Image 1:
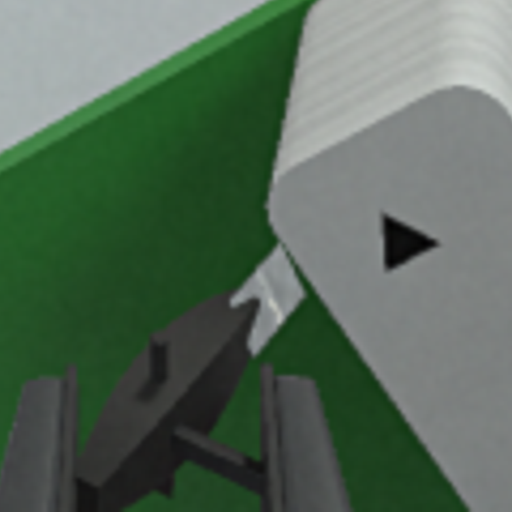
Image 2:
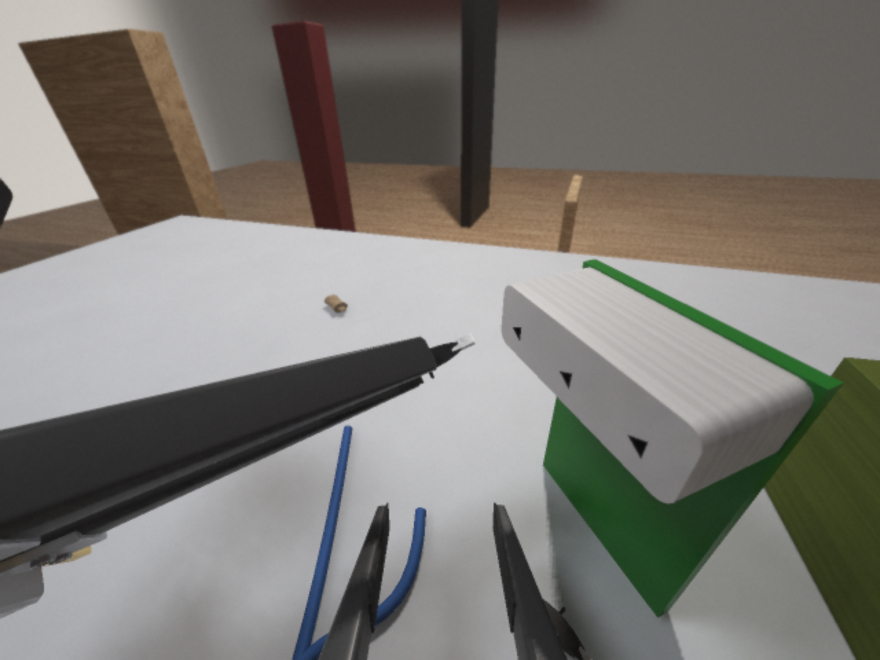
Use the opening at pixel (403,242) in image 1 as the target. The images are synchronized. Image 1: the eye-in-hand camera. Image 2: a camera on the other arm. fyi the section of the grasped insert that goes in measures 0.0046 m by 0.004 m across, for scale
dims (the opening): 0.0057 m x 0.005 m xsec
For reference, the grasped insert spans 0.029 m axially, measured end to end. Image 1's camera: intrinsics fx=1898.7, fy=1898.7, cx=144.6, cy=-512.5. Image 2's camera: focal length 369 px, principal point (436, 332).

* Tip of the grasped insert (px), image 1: (280, 270)
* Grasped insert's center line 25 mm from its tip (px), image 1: (113, 465)
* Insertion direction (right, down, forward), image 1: [0.18, -0.19, 0.97]
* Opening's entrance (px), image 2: (517, 332)
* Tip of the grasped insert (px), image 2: (473, 339)
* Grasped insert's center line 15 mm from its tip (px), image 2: (436, 356)
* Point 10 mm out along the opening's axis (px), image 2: (492, 339)
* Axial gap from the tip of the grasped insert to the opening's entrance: 13 mm
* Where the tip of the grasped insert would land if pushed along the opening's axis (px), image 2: (503, 331)
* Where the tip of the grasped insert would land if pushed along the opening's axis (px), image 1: (295, 187)
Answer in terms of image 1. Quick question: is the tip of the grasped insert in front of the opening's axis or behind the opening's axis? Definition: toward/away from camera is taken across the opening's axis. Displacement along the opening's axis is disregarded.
In front
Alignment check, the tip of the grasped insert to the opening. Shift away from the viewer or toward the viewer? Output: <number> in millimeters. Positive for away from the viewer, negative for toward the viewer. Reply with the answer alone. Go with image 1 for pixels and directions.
3
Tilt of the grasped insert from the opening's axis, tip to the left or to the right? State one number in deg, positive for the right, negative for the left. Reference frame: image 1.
22
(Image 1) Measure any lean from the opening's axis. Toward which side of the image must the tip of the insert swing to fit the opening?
Left
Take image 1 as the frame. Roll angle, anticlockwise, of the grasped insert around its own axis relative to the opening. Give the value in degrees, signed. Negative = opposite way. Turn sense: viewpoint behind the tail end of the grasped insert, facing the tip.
-37
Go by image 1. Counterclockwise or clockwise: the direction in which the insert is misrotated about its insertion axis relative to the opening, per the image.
clockwise
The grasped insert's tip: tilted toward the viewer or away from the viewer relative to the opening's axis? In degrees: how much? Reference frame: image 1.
Toward, 6°
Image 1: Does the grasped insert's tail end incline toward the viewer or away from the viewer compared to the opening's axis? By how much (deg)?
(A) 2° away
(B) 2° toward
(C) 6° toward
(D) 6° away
D
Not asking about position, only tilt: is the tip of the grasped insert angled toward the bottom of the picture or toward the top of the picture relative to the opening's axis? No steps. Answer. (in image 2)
Up
